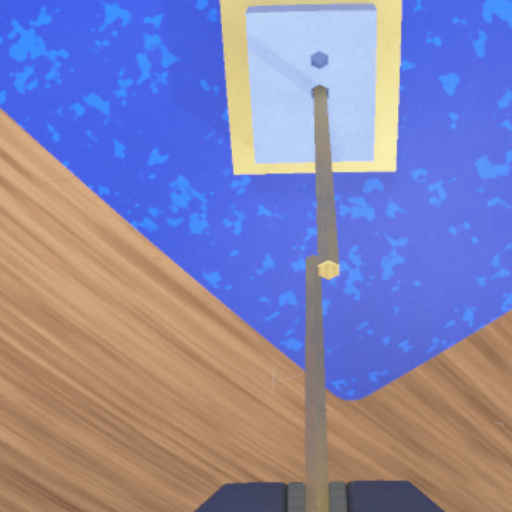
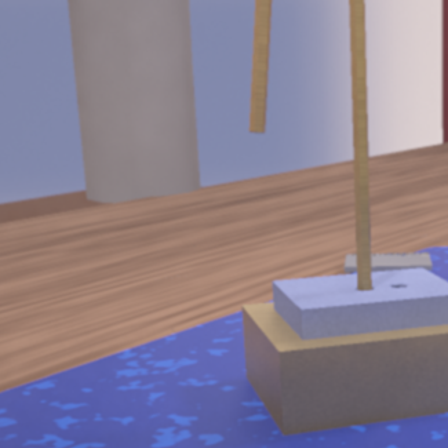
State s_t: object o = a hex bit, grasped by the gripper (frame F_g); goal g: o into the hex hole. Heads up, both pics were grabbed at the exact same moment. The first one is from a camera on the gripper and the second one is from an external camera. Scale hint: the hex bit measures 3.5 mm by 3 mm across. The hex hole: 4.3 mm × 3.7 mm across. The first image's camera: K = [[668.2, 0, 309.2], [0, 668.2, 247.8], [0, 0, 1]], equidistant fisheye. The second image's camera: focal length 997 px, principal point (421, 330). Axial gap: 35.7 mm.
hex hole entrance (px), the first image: (319, 60)
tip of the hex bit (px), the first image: (313, 261)
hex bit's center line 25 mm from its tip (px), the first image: (314, 333)
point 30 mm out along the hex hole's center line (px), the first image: (322, 110)
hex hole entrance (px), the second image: (398, 285)
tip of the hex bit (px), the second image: (257, 132)
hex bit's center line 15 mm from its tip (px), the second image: (260, 59)
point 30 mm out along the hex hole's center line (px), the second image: (396, 154)
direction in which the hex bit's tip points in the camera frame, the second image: [-0.09, 0.97, 0.23]
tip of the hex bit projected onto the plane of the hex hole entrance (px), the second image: (266, 295)
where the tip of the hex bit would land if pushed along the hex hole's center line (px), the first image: (311, 177)

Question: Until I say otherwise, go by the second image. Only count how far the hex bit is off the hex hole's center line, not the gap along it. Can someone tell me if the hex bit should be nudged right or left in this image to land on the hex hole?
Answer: It should be nudged right.

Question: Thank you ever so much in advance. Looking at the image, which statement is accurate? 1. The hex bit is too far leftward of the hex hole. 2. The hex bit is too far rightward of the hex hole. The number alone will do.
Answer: 1

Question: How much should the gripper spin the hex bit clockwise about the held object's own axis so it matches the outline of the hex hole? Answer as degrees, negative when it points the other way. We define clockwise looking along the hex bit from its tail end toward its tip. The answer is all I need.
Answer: 0

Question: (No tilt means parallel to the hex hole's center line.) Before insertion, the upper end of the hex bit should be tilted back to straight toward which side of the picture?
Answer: Left

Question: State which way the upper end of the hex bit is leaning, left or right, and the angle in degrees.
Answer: Right, 6 degrees

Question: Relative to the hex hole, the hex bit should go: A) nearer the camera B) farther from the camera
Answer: B

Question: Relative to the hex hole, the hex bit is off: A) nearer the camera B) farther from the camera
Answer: A

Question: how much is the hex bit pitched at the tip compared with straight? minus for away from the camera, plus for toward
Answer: +2°

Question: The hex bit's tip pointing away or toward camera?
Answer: toward
